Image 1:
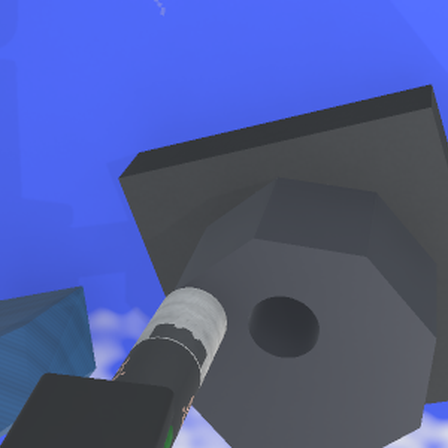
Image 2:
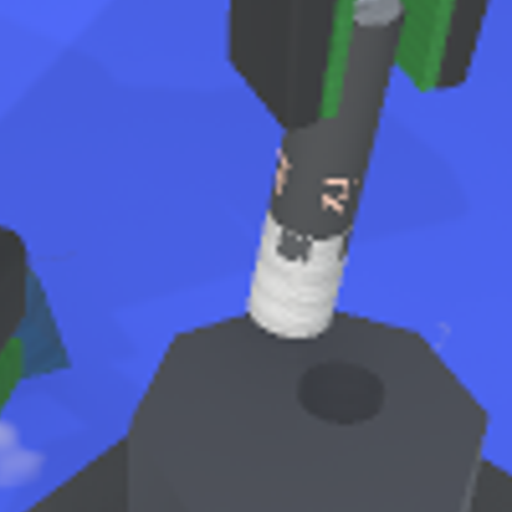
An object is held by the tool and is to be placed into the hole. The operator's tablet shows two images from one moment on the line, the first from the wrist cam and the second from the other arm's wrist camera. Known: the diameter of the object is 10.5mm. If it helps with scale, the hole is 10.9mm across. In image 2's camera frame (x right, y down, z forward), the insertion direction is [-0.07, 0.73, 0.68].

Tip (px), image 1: [193, 318]
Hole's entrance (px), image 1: [283, 327]
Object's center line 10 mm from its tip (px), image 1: [174, 353]
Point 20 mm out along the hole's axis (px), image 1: [257, 420]
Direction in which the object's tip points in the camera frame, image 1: [0.16, -0.22, 0.96]
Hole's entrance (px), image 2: [341, 392]
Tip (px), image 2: [289, 313]
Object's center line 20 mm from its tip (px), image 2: [319, 180]
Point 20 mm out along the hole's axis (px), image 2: [358, 264]
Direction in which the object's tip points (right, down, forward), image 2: [-0.17, 0.77, 0.62]
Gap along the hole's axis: 1.7 mm
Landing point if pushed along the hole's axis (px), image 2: [288, 323]
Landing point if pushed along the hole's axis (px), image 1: [196, 311]
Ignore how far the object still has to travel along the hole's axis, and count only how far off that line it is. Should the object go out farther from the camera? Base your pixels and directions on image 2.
No
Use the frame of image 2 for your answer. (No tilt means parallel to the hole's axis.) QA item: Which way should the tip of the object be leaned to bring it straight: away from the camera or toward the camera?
The tip should be leaned 4° away from the camera.
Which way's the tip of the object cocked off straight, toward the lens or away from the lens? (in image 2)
Toward
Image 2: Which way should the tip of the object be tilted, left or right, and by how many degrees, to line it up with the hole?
Right, 5 degrees
